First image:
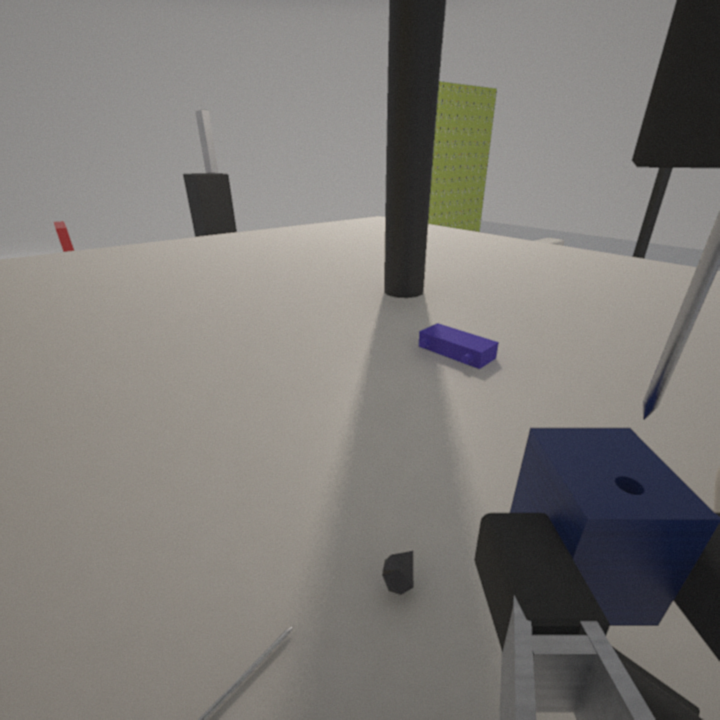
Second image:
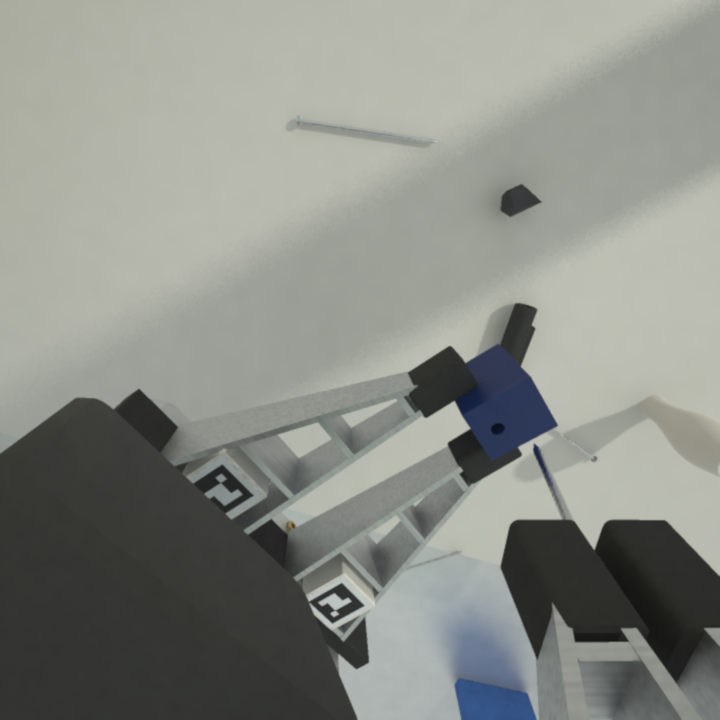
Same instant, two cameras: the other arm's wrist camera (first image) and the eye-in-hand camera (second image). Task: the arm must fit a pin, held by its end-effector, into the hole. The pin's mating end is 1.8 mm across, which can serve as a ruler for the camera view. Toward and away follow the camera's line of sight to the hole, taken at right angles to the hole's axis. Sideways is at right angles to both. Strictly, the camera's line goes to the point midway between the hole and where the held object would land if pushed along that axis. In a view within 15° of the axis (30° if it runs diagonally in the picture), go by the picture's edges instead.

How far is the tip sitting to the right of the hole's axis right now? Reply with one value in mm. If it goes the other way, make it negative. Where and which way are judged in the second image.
5.1
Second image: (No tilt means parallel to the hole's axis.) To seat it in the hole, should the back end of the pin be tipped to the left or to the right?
right
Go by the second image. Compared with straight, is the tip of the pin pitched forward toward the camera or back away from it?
The tip is pitched back away from the camera.
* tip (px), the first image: (644, 419)
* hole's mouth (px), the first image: (629, 485)
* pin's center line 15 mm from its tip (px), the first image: (683, 325)
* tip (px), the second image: (534, 443)
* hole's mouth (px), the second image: (497, 428)
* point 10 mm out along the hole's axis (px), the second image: (512, 453)
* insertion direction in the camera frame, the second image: [-0.02, -0.39, 0.92]
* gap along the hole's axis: 7.2 mm
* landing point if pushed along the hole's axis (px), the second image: (521, 427)
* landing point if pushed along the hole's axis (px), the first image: (628, 459)
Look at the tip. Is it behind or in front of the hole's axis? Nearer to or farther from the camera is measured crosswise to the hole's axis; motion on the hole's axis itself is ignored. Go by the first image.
behind
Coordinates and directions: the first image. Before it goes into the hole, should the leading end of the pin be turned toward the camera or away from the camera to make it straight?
toward
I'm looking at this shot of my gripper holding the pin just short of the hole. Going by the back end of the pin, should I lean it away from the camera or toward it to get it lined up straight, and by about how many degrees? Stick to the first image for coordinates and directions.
Away from the camera, 10°
